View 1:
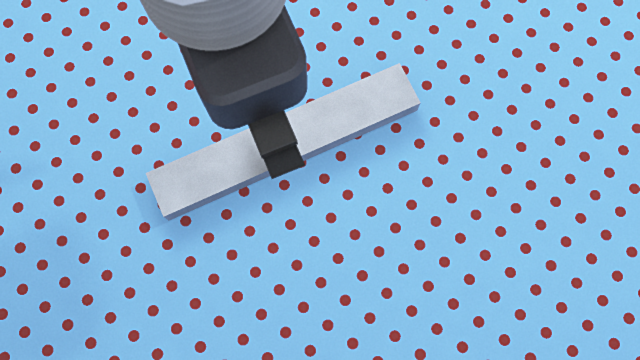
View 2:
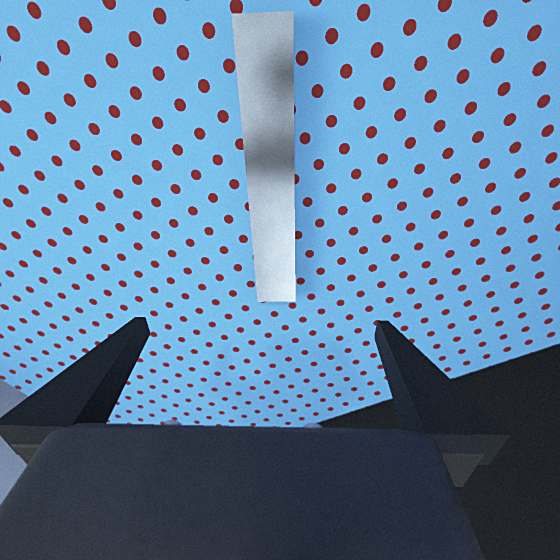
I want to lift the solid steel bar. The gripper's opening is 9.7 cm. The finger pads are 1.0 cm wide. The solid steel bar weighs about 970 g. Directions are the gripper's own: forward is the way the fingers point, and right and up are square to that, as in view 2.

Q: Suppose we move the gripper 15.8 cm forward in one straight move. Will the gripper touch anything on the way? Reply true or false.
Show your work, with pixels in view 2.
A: Path of the gripper's tip: (261, 326) to (274, 202)
Height above the table: 14.9 cm to -0.9 cm
After 14.9 cm, a finger hits the table at (333, 202).
Answer: true

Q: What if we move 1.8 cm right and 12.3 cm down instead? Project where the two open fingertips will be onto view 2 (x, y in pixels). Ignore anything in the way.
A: (220, 470) and (371, 474)

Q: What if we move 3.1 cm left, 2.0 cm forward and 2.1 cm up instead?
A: (84, 257) and (301, 260)
